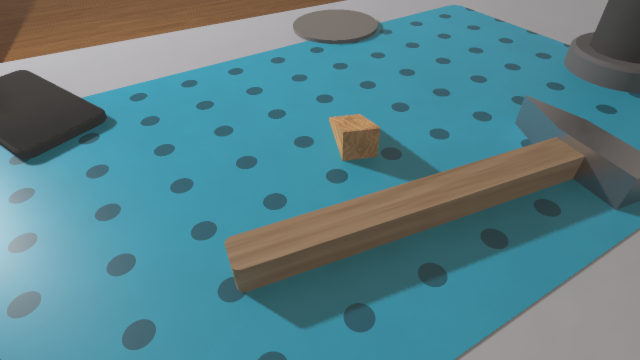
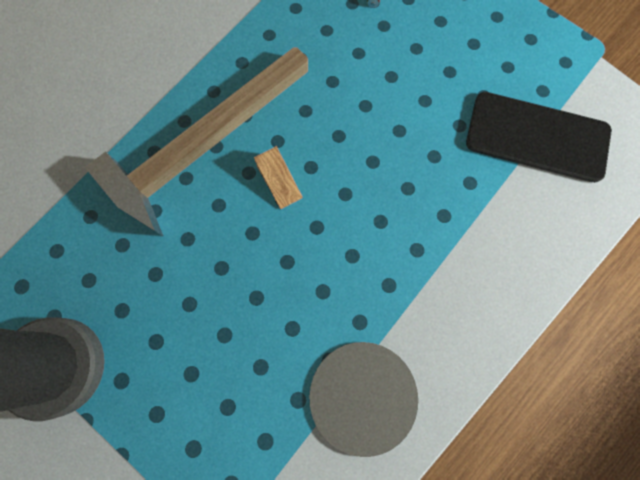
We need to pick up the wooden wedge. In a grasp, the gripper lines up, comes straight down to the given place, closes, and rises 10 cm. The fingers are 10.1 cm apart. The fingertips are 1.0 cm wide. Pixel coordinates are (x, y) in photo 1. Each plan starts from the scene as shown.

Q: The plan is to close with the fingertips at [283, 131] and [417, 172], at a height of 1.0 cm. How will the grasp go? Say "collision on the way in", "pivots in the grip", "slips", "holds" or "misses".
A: slips

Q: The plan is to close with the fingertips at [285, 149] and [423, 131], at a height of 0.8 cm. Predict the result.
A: It's held firmly, and lifts cleanly.

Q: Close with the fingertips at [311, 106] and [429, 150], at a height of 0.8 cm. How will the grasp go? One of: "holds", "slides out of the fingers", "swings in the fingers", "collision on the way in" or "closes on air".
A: slides out of the fingers

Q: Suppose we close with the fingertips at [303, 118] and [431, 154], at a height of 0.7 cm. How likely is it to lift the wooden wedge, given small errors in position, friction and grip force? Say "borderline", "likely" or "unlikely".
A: borderline

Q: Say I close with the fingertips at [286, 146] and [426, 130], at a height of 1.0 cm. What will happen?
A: It's held firmly, and lifts cleanly.

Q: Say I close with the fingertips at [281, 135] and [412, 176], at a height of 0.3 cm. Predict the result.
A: It slips out as the fingers close.

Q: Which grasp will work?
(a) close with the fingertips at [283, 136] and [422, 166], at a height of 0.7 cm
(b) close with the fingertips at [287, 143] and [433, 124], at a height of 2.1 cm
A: (b)
